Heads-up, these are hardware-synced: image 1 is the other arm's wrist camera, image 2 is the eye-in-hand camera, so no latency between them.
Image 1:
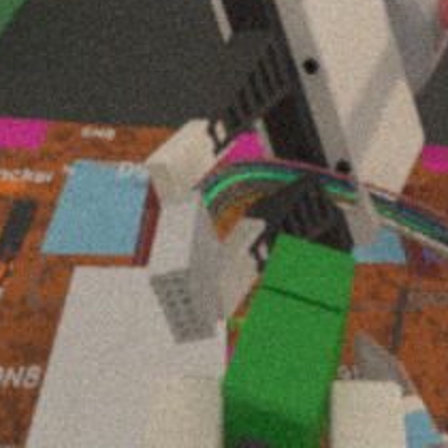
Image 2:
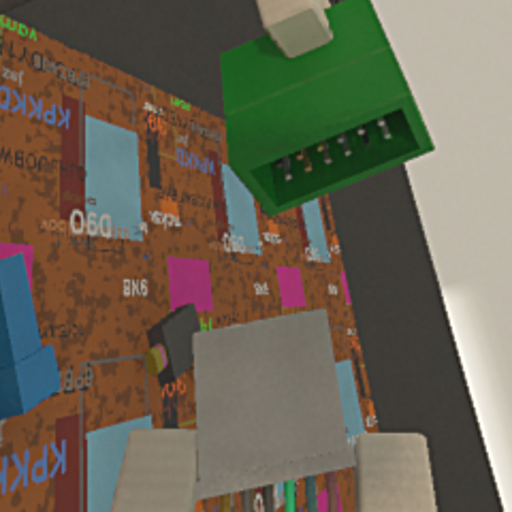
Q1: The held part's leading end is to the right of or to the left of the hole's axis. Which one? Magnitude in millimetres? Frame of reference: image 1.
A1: left, 22 mm
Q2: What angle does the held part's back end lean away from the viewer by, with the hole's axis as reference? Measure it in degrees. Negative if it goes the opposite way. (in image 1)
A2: 12.6
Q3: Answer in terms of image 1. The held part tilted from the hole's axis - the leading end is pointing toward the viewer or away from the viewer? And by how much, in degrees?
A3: toward, 12.6°
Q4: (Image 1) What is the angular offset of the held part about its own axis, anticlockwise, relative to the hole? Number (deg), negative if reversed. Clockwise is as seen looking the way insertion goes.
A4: -16.5
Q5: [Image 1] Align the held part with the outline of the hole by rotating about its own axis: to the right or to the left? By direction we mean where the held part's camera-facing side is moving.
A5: right
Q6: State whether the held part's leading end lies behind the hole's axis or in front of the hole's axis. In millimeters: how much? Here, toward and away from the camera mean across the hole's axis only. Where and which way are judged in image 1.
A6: behind, 29 mm
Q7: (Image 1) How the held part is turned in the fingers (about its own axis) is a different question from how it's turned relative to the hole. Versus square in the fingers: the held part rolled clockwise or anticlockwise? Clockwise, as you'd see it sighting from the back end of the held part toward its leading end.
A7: anticlockwise
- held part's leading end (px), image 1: (181, 308)
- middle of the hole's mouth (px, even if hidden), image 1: (313, 290)
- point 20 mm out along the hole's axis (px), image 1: (341, 197)
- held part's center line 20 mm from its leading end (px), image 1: (194, 229)
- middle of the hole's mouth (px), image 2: (336, 159)
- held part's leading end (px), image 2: (262, 322)
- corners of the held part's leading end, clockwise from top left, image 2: (192, 333), (326, 307), (326, 312), (202, 336)
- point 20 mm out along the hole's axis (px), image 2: (374, 305)
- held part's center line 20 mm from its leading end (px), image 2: (278, 477)
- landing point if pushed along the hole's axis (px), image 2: (261, 308)
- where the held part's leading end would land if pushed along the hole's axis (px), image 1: (176, 319)
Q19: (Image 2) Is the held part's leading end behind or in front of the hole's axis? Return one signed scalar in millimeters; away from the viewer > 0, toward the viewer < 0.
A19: 34
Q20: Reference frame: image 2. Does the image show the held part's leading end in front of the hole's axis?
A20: no
